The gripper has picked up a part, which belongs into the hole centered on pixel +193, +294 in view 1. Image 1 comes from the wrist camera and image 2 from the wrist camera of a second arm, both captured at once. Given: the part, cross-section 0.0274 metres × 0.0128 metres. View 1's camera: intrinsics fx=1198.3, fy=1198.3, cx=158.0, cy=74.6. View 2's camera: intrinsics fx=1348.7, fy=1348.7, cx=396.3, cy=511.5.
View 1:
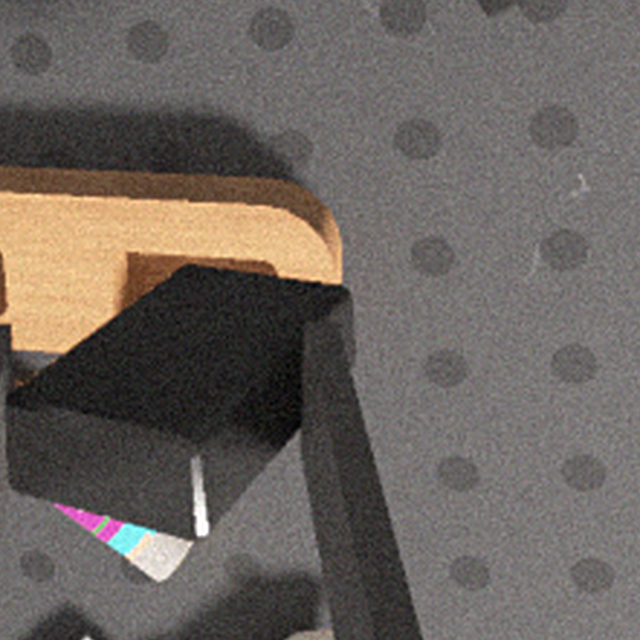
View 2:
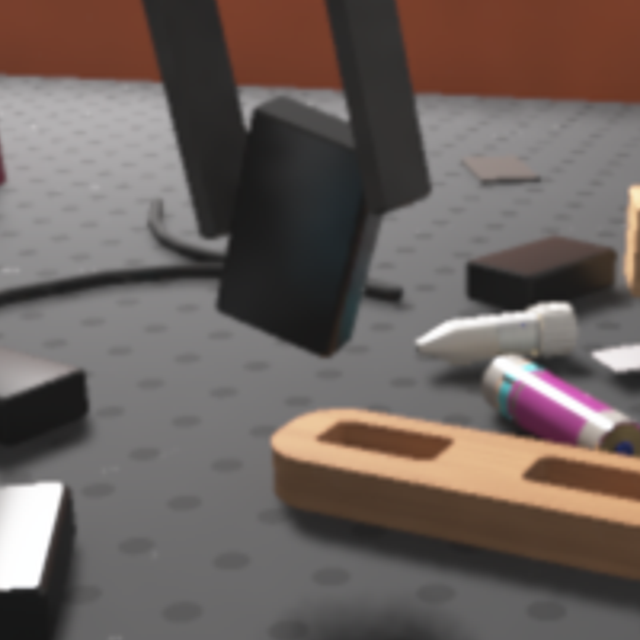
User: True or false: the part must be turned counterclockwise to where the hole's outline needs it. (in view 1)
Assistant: False
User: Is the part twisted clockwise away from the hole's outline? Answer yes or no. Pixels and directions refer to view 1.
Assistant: No
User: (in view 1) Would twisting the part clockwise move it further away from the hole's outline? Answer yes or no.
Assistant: No
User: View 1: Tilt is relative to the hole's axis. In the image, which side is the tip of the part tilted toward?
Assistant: Right
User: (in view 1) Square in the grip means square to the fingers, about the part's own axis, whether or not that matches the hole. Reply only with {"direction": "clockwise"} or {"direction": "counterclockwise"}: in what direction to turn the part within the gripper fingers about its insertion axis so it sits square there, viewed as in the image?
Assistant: {"direction": "clockwise"}
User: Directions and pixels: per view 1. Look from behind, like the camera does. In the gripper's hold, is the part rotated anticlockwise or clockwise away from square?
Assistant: It's rotated anticlockwise by 6 degrees.
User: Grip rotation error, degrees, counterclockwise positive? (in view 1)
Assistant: +6°
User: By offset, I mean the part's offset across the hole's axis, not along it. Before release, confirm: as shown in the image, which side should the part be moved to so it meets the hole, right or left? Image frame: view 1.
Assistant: Left
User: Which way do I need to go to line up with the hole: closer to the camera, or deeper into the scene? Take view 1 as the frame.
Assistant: Deeper into the scene.
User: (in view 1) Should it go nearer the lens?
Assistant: No
